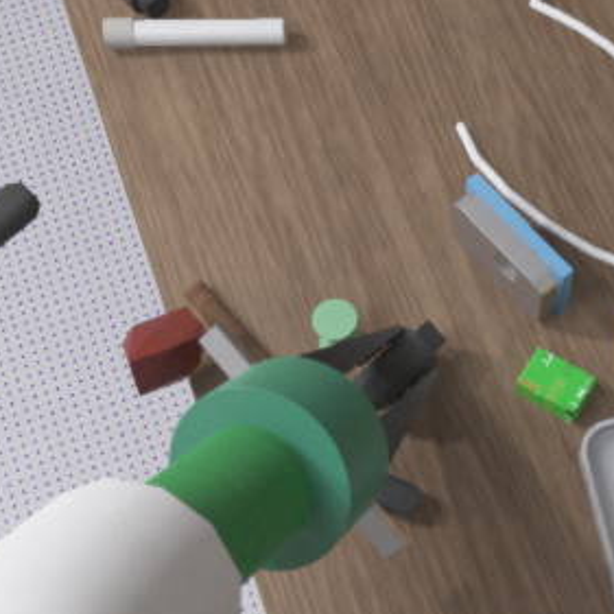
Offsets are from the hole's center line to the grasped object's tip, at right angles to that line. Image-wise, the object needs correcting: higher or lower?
Higher
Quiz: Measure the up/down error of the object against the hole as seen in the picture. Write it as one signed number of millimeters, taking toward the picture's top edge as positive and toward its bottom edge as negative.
-3.3 mm
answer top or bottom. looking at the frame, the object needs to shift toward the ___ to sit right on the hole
top
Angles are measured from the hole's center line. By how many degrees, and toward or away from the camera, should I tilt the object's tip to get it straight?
7 degrees, toward the camera.
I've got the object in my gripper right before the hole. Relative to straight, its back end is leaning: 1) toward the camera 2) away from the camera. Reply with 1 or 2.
1
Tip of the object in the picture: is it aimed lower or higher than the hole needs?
higher
